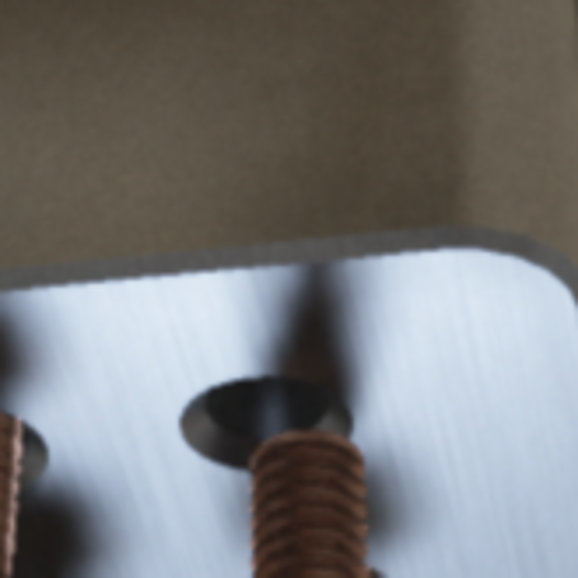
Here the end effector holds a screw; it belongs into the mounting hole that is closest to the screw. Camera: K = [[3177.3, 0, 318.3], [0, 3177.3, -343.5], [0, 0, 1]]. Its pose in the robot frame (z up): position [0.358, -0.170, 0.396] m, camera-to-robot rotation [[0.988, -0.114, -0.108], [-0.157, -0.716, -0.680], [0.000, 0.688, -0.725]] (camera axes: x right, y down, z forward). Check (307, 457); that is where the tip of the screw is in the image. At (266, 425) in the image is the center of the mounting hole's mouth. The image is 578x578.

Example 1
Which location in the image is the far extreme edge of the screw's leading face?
(306, 486)
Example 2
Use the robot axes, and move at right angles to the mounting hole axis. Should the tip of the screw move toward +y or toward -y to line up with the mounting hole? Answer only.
+y
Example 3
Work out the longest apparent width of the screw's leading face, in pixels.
114 px
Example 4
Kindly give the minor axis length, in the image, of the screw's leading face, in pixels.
59 px
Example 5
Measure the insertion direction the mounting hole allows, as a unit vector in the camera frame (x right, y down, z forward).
[0.00, -0.69, 0.73]
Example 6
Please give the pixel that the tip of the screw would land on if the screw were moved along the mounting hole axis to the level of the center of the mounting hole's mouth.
(307, 431)
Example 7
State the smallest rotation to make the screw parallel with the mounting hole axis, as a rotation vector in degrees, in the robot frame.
[-2, -1, 0]
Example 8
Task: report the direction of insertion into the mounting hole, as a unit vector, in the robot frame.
[0.00, 0.00, -1.00]
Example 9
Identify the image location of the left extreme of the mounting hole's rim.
(203, 425)
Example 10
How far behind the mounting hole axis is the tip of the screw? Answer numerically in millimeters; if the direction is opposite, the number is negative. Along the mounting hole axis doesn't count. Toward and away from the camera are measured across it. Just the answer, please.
0.5
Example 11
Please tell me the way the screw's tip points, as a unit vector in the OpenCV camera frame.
[-0.02, -0.71, 0.70]
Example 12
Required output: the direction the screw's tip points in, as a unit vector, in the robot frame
[-0.01, 0.03, -1.00]
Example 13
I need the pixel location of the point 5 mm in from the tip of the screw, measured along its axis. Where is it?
(308, 546)
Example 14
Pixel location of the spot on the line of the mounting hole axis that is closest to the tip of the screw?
(266, 451)
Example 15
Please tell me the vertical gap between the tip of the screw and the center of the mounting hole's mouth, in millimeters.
1.5 mm
